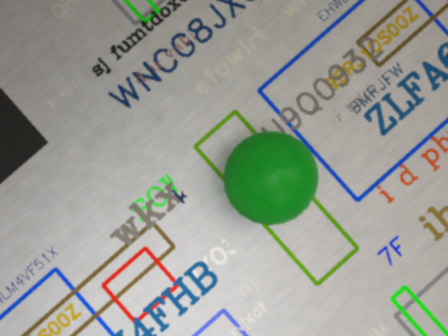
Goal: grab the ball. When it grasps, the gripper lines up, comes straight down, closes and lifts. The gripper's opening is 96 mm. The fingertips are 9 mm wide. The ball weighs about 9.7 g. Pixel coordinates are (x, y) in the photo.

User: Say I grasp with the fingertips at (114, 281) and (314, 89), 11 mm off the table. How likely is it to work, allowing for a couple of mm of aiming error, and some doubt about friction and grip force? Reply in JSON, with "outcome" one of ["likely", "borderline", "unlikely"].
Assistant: {"outcome": "unlikely"}
